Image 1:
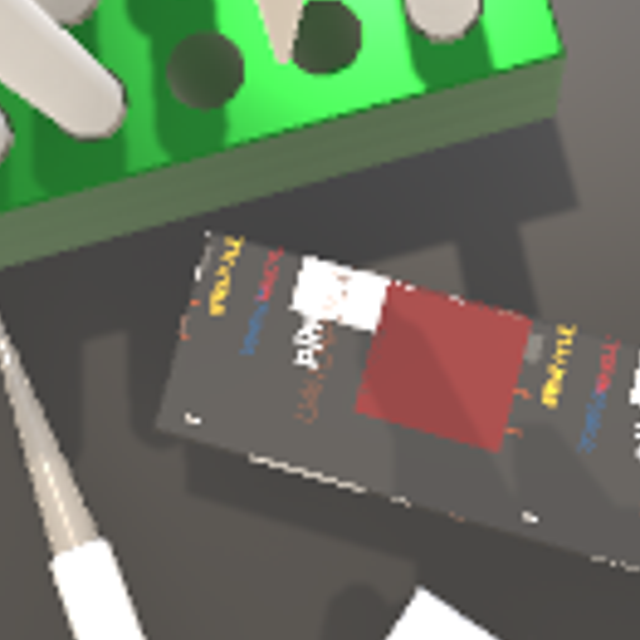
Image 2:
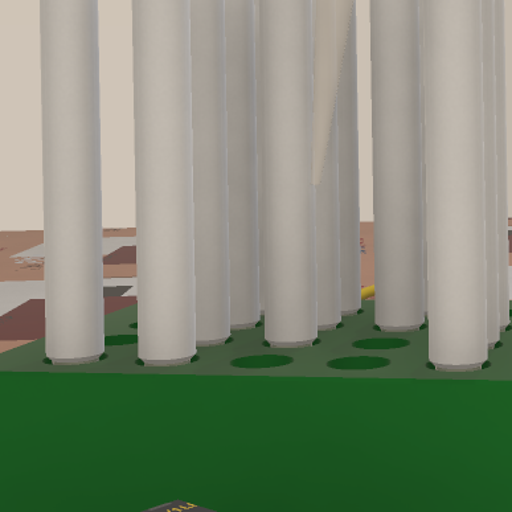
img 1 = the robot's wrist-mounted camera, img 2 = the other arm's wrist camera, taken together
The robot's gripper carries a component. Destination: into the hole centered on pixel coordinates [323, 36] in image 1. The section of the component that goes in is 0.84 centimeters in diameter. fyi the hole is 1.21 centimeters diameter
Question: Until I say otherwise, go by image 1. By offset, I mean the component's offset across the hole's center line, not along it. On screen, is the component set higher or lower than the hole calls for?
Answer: lower
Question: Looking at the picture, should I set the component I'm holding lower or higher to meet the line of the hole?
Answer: higher
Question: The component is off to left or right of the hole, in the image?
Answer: Left
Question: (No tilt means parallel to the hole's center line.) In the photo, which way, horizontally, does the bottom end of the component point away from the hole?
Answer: Left
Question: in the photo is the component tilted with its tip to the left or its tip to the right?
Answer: left
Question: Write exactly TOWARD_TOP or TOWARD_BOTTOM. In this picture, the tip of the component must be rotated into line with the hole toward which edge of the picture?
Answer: TOWARD_TOP
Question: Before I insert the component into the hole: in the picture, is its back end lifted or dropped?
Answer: Lifted
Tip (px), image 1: [282, 58]
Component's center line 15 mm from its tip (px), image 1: [281, 24]
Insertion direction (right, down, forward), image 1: [0.15, 0.17, 0.97]
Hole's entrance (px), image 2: [358, 362]
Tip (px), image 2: [315, 184]
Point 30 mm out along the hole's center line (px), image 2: [355, 199]
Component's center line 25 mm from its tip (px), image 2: [330, 42]
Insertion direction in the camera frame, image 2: [0.02, 1.00, 0.00]
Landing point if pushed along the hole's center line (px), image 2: [318, 374]
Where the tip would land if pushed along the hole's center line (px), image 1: [310, 109]
